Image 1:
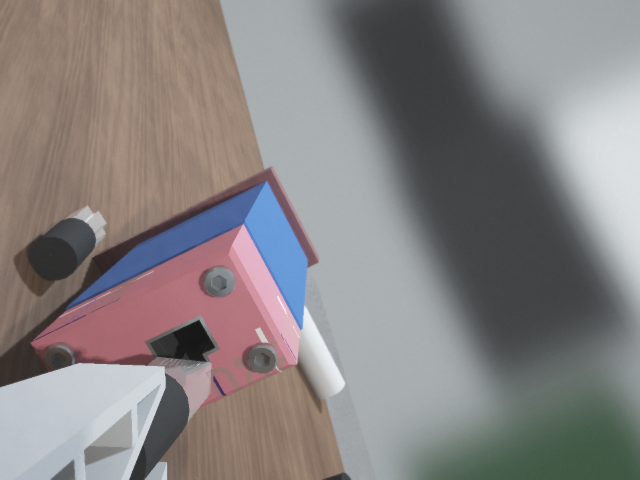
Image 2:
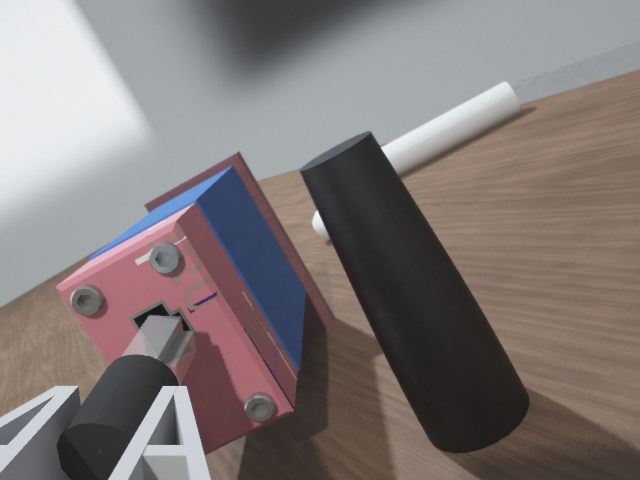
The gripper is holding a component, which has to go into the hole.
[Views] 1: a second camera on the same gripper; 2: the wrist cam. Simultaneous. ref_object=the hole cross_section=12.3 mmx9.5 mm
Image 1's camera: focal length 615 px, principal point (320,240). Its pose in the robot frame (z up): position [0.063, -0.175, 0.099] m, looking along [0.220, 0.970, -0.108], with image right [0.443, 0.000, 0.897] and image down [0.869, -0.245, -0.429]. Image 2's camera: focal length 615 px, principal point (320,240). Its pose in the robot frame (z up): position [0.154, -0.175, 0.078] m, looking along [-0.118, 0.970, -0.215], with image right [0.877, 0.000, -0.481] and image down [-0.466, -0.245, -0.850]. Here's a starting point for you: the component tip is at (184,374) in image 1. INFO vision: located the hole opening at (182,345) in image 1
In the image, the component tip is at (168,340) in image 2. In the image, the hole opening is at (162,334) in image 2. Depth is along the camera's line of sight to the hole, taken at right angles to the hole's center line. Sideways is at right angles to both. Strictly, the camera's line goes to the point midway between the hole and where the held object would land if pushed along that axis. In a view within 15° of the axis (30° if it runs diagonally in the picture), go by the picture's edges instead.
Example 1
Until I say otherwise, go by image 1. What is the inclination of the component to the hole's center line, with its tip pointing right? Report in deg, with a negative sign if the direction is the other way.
+10

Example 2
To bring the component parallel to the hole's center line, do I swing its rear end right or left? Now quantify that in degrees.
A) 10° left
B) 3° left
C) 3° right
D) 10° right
D

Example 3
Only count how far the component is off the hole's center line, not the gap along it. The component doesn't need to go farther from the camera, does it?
No, it doesn't.

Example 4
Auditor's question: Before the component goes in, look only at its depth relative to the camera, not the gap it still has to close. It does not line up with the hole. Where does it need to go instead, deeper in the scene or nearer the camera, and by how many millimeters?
Nearer the camera, 2.0 mm

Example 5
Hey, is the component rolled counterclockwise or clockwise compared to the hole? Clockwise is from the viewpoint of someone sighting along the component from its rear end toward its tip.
clockwise

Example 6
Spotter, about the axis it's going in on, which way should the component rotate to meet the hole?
Counterclockwise

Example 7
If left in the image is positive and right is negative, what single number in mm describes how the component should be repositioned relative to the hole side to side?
+3.0 mm

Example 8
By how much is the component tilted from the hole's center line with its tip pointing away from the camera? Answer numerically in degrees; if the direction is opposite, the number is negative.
+1
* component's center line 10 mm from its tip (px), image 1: (165,393)
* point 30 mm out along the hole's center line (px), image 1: (144,418)
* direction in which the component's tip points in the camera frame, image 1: [0.14, -0.16, 0.98]
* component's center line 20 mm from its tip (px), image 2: (133,401)
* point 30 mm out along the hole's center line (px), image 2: (118,404)
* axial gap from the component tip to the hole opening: 7.4 mm
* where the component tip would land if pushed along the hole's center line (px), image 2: (176,326)
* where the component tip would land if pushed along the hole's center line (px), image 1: (191,358)

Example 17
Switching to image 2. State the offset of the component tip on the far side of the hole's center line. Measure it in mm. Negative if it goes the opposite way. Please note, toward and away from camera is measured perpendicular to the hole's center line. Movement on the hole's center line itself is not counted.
-3.3
